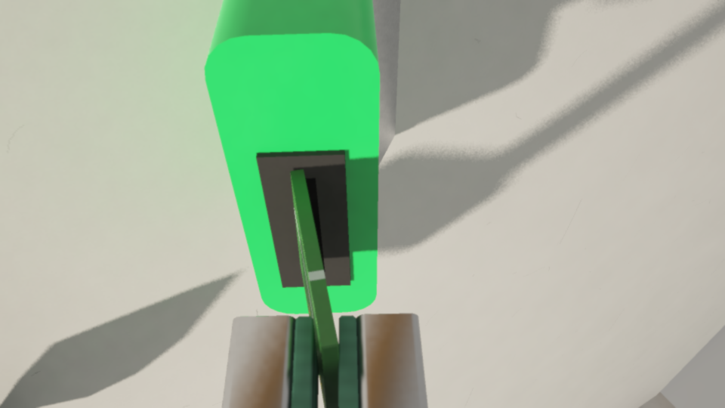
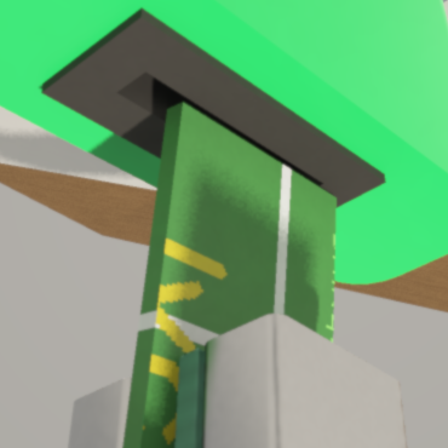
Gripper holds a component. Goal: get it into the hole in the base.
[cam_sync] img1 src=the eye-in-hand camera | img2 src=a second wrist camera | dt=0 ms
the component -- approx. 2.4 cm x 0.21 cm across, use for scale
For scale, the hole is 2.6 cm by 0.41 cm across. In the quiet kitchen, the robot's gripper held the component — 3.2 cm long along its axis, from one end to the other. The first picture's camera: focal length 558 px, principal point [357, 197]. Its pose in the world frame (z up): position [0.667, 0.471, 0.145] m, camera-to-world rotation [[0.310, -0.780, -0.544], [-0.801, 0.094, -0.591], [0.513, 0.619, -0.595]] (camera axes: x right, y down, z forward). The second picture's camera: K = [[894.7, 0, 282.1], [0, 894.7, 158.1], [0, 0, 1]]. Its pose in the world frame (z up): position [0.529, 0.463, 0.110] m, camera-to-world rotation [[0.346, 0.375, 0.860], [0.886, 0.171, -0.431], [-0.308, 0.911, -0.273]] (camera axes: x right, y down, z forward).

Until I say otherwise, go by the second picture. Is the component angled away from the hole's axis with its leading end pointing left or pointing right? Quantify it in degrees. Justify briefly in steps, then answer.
Leading end at [258, 155]
10 mm back along its center line: [252, 244]
If it were straight, that would be at [264, 238]
The difference has a component of 11.9 px left
At about 10.31 px/mm, that's 11.9 / 10.31 = 1.2 mm
Its tail end leans asin(1.2 / 10) = 7° that way, so its leading end points right
Answer: right, 7°

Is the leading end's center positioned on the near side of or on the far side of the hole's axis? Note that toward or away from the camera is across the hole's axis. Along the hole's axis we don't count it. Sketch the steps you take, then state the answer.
The second picture: leading end at [258, 155], hole at [228, 141]
The first picture: leading end at [301, 220], hole at [309, 229]
Let g be the gap along the axis, d the offset away from the second picture's camera, and s the offset to the right in the second picture
s ≈ 3.0 mm
In the second picture it looks 1.5 mm out along the axis: 0.79 g + 0.61 d - 0.01 s = 1.5
In the first picture it looks -1.6 mm out along the axis: 0.77 g - 0.52 d - 0.37 s = -1.6
Solving: g = 0.6 mm, d = 1.8 mm
Answer: far side

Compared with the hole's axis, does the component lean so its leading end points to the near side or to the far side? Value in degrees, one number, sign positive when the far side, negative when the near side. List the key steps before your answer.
If it were straight, the component would be seen about 53° from end-on
It's seen about 61° from end-on
Its tail end leans 61 - 53 = 8° to the far side, so its leading end points to the near side
Answer: -8

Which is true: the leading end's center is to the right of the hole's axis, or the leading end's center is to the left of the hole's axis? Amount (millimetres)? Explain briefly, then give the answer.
Leading end at [258, 155], hole at [228, 141]
Gap along the axis ≈ 0.6 mm
Pushed straight in, it lands at [258, 150]
Its miss has a component of 29.5 px right
Scale that way ≈ 9.76 px/mm
Offset = 29.5 / 9.76 = 3.0 mm
Answer: right, 3.0 mm

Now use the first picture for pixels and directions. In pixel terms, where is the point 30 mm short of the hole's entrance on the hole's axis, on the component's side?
[303, 391]

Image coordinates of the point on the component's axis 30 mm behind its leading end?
[330, 378]

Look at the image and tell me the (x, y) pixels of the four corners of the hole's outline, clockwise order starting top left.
[290, 178], [315, 178], [325, 272], [304, 272]

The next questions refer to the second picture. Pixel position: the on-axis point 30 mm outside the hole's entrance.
[239, 432]

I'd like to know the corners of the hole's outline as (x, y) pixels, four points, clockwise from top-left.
[116, 92], [145, 71], [324, 183], [295, 198]

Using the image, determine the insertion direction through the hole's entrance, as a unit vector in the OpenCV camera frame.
[-0.07, -0.80, 0.59]

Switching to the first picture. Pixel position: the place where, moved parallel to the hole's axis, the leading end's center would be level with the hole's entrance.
[301, 217]
